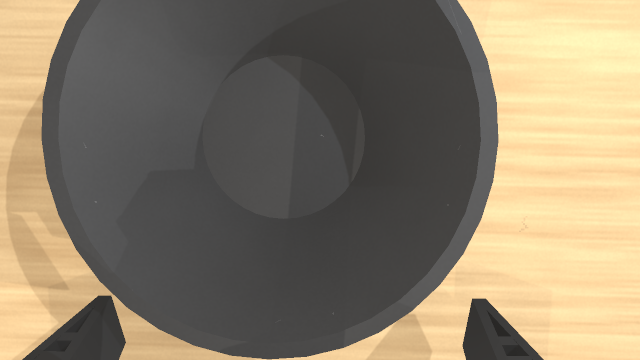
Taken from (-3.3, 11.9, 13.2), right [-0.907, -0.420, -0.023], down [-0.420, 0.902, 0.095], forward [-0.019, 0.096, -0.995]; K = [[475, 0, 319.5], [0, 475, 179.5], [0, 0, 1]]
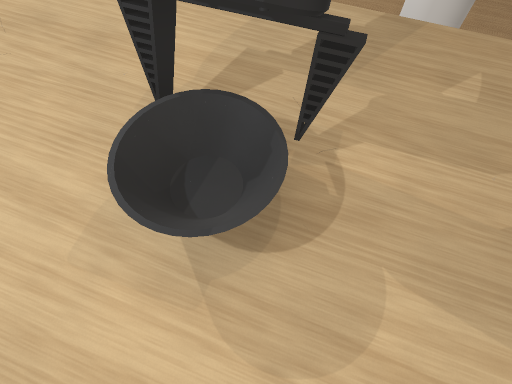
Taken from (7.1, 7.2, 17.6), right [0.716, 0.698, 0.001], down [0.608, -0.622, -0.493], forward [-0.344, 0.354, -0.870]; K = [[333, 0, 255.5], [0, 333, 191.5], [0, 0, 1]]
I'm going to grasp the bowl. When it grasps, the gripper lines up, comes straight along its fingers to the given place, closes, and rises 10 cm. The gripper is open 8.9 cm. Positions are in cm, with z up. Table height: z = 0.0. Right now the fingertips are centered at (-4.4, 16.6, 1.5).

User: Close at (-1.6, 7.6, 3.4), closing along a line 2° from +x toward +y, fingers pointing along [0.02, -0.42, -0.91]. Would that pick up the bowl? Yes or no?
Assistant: No
